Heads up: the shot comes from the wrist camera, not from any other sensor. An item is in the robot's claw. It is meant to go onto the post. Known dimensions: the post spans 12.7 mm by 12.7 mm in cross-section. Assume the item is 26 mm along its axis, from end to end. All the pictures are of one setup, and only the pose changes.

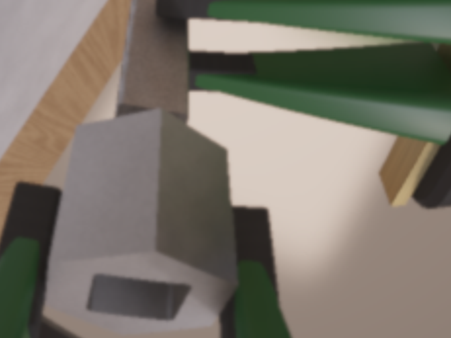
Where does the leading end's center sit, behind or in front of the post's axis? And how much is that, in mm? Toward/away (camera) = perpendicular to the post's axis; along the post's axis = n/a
in front, 0.1 mm

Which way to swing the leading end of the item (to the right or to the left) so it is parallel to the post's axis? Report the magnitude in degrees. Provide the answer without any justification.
0 deg

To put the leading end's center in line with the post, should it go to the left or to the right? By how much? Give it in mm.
right, 0.1 mm

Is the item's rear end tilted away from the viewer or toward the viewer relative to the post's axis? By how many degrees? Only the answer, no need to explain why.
0 deg

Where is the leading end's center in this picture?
[145, 164]

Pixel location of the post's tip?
[148, 132]

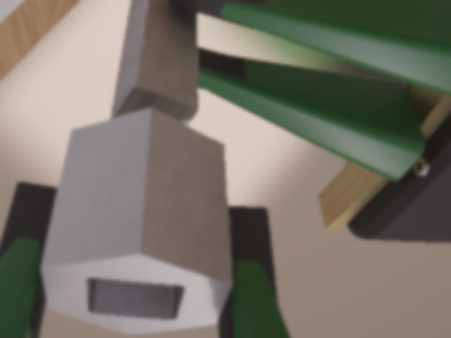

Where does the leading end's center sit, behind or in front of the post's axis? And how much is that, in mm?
behind, 1.4 mm

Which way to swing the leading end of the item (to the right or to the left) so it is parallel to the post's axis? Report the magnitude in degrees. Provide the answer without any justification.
right, 1 deg

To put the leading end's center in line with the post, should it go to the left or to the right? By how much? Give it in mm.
right, 0.6 mm

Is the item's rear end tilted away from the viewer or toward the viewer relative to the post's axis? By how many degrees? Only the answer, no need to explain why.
0 deg

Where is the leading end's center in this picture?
[145, 163]

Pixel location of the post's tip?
[152, 119]

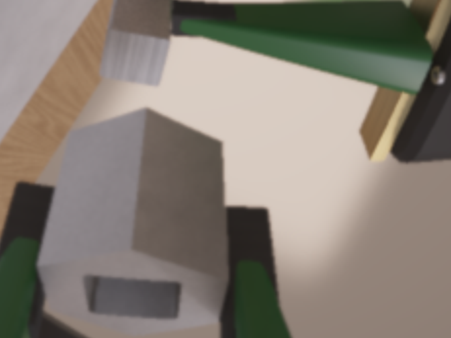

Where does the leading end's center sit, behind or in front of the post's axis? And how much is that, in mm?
behind, 2.7 mm

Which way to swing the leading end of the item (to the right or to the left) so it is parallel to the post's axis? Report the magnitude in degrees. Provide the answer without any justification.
left, 1 deg

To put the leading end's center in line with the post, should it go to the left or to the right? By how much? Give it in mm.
left, 4.1 mm

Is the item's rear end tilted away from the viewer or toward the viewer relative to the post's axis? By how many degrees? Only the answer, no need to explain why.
0 deg

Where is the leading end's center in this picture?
[145, 164]

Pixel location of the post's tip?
[134, 59]
